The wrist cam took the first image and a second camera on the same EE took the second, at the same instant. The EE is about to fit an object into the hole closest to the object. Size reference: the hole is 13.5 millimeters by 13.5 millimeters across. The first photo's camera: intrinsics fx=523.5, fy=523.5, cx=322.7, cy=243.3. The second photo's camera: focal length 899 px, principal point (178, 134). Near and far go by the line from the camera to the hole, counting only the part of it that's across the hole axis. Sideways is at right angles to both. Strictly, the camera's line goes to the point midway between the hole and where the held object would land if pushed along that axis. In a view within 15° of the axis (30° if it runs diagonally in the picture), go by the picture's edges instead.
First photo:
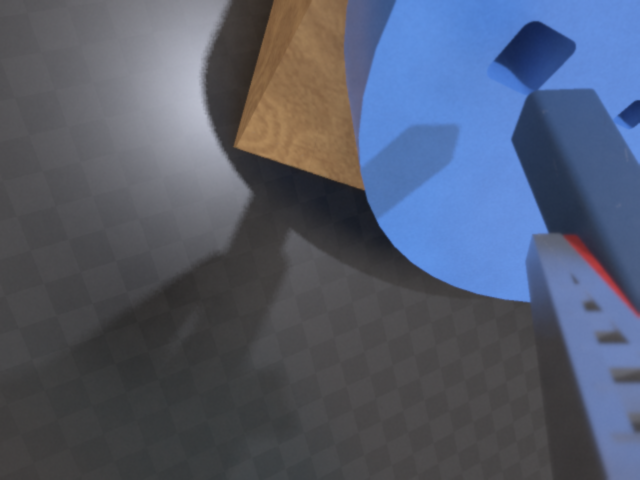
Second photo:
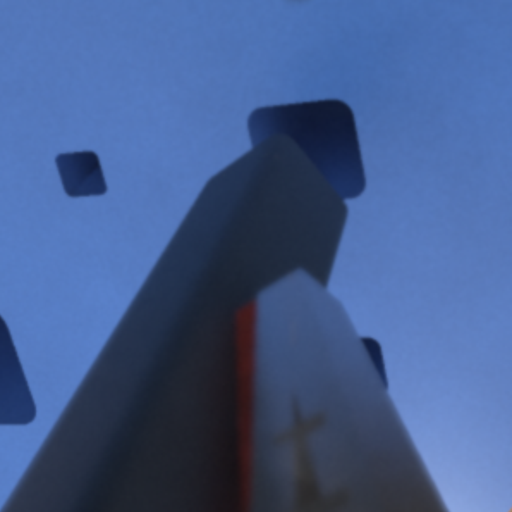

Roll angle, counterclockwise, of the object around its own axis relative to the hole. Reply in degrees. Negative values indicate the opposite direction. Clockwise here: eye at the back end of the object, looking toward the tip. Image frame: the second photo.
28
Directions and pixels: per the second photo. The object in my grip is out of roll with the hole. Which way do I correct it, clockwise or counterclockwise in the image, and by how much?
Clockwise, by 28°.
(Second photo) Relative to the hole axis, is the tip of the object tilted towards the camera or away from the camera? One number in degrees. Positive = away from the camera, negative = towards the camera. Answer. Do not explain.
1
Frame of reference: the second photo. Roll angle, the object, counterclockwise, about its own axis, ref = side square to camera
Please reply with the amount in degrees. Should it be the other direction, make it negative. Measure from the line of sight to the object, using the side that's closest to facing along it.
-29
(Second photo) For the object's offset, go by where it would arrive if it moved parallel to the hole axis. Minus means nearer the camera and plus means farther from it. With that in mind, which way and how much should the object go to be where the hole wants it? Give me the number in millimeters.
+1.3 mm
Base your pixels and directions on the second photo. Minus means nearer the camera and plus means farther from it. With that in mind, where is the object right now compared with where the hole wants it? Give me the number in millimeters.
-1.3 mm
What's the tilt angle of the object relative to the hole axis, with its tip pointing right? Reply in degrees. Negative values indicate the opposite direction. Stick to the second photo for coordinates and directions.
-1
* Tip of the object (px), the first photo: (551, 117)
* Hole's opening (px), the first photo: (530, 60)
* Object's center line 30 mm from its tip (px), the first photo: (617, 250)
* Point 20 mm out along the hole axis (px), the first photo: (566, 126)
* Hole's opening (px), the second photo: (306, 153)
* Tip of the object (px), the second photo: (275, 200)
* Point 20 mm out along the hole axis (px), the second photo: (269, 231)
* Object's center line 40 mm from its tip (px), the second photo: (159, 455)
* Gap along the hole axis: 15.8 mm
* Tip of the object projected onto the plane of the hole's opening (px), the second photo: (303, 142)
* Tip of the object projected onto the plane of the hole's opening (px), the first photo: (525, 66)
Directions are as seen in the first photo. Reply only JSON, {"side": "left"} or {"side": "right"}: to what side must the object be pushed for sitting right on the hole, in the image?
{"side": "right"}
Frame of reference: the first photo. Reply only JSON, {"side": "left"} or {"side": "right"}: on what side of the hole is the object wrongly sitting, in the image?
{"side": "left"}
